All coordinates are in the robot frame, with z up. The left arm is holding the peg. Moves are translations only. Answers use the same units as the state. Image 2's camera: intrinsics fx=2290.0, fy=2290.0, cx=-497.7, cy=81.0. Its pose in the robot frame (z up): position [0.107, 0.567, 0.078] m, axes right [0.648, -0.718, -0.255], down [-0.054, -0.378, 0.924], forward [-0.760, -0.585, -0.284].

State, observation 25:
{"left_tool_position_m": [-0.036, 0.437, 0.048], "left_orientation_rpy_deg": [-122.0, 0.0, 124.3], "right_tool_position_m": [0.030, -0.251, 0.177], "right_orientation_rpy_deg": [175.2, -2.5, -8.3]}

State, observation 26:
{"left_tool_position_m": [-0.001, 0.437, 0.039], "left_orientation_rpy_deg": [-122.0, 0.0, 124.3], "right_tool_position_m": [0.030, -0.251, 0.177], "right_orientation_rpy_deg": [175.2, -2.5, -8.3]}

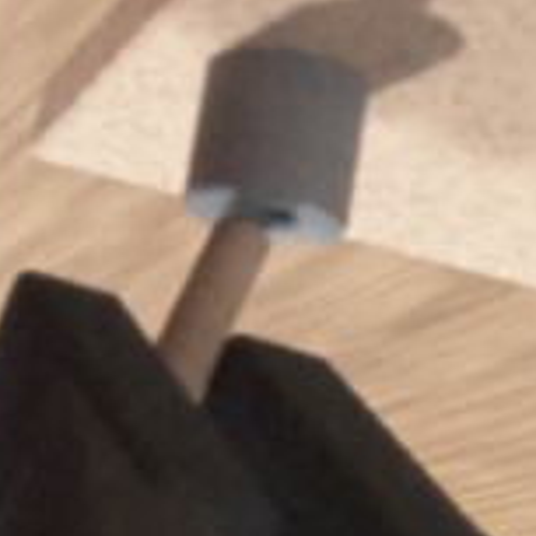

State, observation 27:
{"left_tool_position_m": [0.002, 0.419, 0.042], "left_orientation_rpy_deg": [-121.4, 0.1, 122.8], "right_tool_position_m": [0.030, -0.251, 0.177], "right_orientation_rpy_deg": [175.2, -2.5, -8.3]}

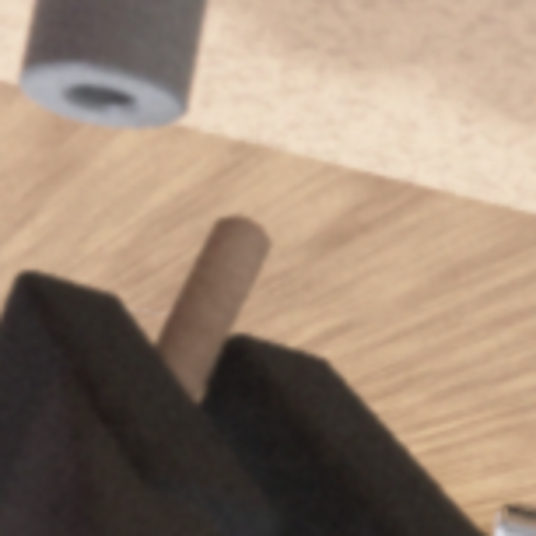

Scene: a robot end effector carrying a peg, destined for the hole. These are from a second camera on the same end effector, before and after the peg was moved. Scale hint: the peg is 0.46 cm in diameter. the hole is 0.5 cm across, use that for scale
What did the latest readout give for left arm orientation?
[-121.4, 0.1, 122.8]
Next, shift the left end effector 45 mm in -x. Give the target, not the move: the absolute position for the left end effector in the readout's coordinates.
[-0.043, 0.419, 0.042]
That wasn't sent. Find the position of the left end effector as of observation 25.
[-0.036, 0.437, 0.048]
